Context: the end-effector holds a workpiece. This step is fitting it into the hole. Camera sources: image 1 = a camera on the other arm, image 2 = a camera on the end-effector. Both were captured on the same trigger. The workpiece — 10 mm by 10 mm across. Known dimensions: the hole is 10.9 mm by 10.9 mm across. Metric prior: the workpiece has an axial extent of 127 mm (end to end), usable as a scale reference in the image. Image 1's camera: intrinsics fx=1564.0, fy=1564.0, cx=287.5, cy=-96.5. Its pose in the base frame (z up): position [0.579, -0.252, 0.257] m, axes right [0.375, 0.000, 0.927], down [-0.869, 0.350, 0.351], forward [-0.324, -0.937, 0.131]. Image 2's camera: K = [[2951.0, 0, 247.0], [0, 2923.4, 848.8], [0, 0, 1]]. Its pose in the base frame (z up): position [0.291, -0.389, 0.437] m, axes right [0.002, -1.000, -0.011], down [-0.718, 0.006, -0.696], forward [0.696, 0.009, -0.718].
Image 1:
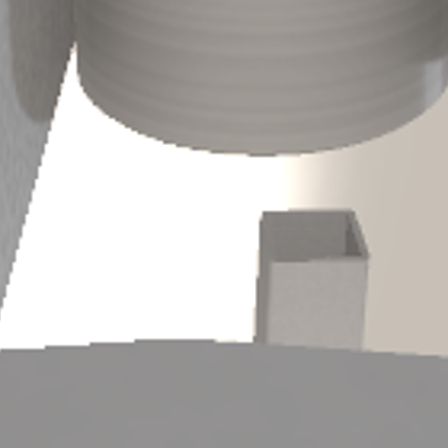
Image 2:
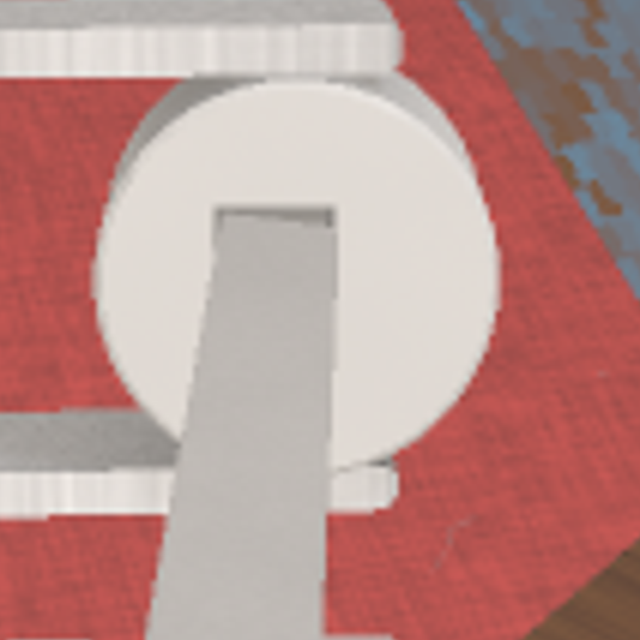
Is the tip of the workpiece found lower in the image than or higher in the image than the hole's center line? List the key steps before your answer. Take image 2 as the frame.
Leading end at [273, 277], hole at [274, 267]
Gap along the axis ≈ 17.9 mm
Pushed straight in, it lands at [273, 233]
Its miss has a component of 33.9 px toward the top of the picture
Scale that way ≈ 10.97 px/mm
Offset = 33.9 / 10.97 = 3.1 mm
=> Higher

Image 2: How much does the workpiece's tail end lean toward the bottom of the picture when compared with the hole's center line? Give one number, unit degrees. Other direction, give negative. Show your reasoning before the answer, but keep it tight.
Leading end at [273, 277]
50 mm back along its center line: [251, 477]
If it were straight, that would be at [274, 440]
The difference has a component of 38.0 px toward the bottom of the picture
At about 13.9 px/mm, that's 38.0 / 13.9 = 2.7 mm
Its tail end leans asin(2.7 / 50) = 3° that way, so its leading end points toward the top of the picture
=> +3

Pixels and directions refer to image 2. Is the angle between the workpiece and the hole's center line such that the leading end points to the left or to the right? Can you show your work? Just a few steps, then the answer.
Leading end at [273, 277]
50 mm back along its center line: [251, 477]
If it were straight, that would be at [274, 440]
The difference has a component of 22.8 px to the left
At about 14.49 px/mm, that's 22.8 / 14.49 = 1.6 mm
Its tail end leans asin(1.6 / 50) = 2° that way, so its leading end points to the right
=> Right

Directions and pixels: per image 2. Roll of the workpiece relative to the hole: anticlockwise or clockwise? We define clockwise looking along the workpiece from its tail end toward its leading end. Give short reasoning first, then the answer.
Across its leading end, its midline runs from [214, 270] to [332, 285]
Matched to the hole, that would run from [214, 277] to [333, 277]
So it's rolled about 7° clockwise
=> Clockwise
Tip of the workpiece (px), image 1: [313, 234]
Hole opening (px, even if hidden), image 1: [283, 76]
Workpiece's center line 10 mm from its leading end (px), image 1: [308, 319]
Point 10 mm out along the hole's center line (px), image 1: [283, 166]
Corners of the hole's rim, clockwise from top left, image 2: [213, 207], [334, 206], [334, 325], [214, 326]
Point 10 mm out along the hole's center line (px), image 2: [274, 292]
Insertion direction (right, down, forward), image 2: [0.01, -0.40, 0.91]
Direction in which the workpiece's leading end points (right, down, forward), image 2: [0.04, -0.45, 0.89]
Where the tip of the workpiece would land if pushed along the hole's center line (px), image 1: [314, 76]

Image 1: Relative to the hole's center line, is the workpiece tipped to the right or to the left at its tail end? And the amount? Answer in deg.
Left, 3°
